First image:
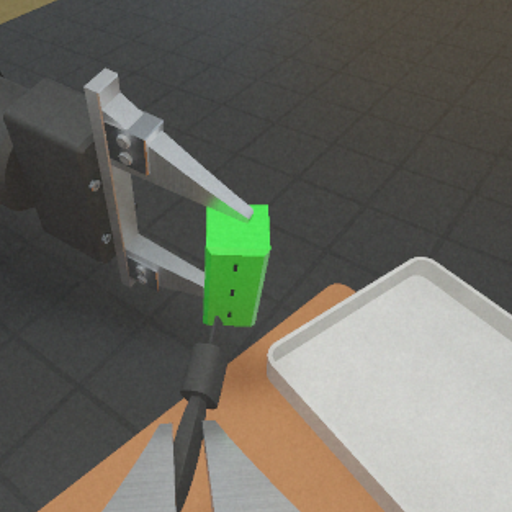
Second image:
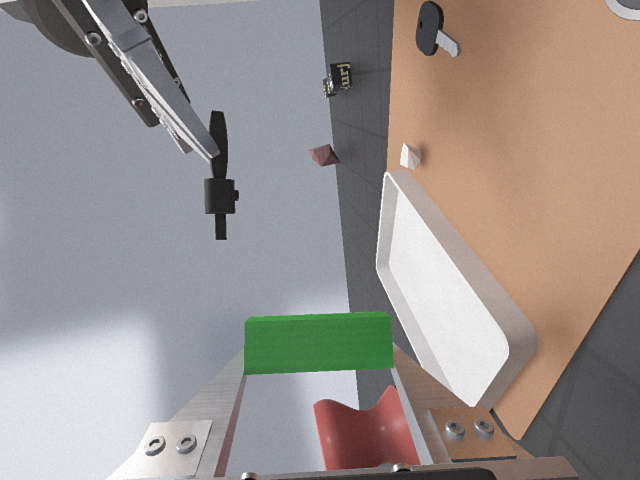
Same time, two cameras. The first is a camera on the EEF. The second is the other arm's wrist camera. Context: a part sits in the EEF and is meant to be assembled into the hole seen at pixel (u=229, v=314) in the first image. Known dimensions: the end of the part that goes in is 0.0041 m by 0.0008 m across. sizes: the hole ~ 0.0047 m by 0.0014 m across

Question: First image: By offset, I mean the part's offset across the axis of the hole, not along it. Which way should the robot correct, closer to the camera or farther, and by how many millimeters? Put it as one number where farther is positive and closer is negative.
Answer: +53 mm
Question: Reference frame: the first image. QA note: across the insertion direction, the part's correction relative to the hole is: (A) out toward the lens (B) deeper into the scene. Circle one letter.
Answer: B
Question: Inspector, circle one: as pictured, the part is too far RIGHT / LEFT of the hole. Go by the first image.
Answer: Left
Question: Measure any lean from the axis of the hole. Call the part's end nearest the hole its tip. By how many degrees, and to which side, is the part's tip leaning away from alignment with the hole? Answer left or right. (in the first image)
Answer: 12.3 degrees, right
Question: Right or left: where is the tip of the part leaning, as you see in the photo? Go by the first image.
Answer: right
